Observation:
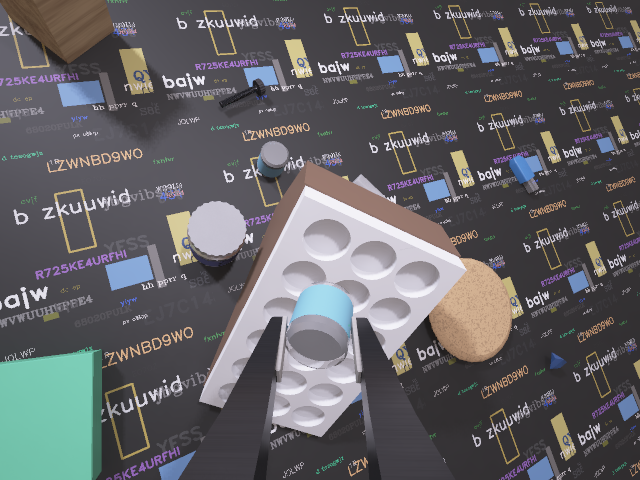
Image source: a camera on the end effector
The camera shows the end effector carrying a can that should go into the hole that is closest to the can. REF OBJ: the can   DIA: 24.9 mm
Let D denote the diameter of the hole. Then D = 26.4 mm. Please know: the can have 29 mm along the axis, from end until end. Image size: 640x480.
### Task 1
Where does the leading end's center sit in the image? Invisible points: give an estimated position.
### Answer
(326, 301)

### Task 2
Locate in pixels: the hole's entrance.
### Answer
(326, 240)

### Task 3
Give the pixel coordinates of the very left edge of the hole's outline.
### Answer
(302, 241)

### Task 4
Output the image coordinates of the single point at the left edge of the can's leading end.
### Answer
(304, 298)

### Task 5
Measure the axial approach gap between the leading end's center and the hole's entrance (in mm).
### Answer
41.4 mm

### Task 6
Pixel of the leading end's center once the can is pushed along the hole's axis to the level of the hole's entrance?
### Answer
(325, 252)

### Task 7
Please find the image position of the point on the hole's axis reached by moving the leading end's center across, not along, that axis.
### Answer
(327, 287)

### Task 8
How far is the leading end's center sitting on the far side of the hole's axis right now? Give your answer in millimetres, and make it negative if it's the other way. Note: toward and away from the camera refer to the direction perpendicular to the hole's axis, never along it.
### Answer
7.6

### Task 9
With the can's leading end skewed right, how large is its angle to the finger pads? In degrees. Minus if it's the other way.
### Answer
10

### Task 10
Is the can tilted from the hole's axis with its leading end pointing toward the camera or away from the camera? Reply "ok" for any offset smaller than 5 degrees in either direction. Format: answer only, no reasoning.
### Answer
ok

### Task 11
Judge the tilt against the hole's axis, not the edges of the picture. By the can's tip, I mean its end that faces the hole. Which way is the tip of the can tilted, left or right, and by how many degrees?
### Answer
Right, 10 degrees

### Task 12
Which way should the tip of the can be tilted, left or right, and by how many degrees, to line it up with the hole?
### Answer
Left, 10 degrees
